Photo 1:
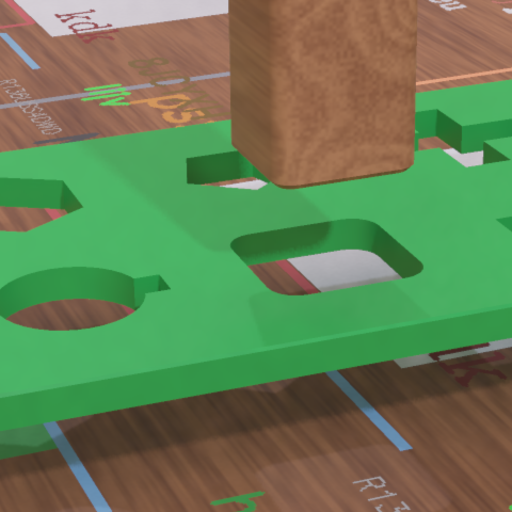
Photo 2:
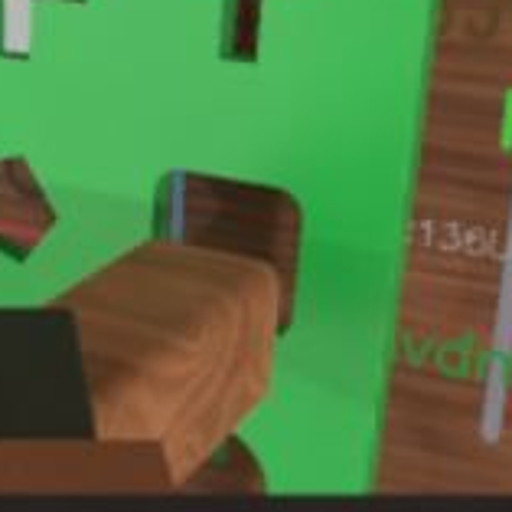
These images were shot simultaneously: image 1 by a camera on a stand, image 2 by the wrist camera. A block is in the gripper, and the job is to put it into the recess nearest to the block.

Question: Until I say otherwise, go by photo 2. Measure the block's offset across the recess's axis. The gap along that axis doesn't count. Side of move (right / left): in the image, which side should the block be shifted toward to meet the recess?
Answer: Left
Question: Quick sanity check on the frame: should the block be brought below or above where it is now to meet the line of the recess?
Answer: Above
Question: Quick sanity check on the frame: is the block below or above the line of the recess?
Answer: Below
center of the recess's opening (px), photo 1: (325, 255)
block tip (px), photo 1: (321, 158)
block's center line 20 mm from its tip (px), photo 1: (321, 14)
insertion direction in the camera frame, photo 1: [0.04, 0.90, 0.43]
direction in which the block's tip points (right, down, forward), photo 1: [0.04, 0.90, 0.43]
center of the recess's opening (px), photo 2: (222, 253)
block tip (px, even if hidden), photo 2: (205, 318)
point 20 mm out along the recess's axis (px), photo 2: (160, 298)
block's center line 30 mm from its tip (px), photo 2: (96, 405)
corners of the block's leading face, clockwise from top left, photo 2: (146, 239), (277, 267), (265, 398), (139, 364)
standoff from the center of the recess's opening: 16.9 mm
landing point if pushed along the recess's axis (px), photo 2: (254, 279)
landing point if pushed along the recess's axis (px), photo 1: (321, 272)
